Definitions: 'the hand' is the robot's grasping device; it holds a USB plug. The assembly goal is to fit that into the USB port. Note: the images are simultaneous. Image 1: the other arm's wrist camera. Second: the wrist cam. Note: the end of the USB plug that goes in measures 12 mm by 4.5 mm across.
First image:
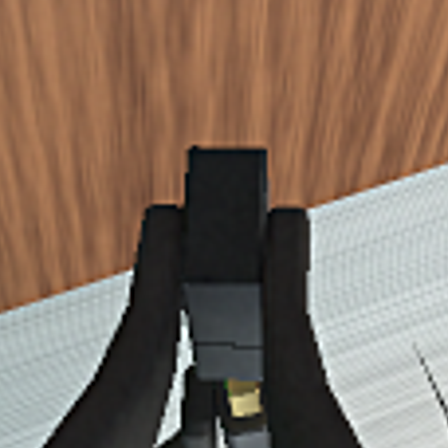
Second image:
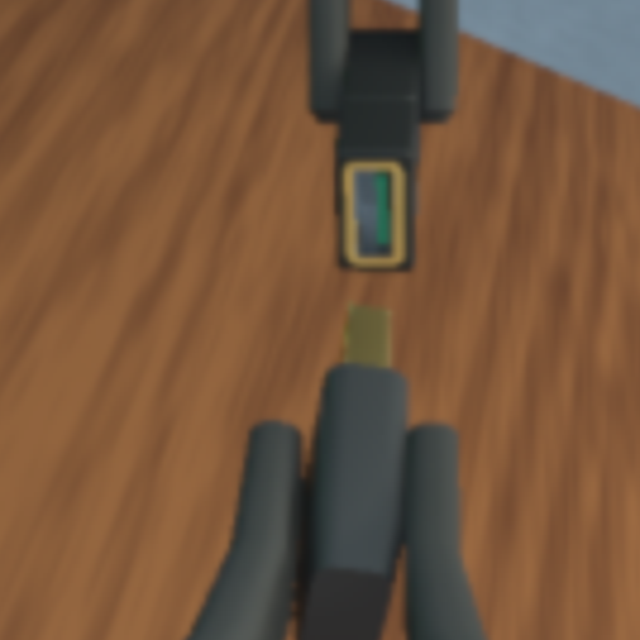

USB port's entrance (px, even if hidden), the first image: (234, 318)
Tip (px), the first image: (237, 355)
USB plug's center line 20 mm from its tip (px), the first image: (243, 389)
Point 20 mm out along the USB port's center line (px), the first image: (239, 368)
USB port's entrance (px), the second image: (374, 214)
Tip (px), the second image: (361, 348)
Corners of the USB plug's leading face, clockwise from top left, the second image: (348, 302), (391, 308), (373, 392), (332, 386)
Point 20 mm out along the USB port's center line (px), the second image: (365, 313)
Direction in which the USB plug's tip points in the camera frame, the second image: [0.04, -0.58, 0.81]
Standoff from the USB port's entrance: 22.5 mm
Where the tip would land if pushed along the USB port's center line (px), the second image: (371, 233)
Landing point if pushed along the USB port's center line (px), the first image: (232, 298)
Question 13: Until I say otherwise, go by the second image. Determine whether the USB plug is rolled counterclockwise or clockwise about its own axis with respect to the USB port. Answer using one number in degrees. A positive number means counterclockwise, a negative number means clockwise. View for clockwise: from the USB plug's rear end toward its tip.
-10
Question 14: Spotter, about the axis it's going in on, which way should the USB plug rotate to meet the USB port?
Counterclockwise
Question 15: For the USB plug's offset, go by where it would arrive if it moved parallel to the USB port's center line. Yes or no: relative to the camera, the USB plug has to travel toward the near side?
Yes
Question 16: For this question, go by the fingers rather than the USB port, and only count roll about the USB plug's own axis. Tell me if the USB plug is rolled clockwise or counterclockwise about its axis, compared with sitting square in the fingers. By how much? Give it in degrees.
10 deg clockwise
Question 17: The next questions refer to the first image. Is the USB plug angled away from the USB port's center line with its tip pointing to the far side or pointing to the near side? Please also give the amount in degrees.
3 deg to the near side
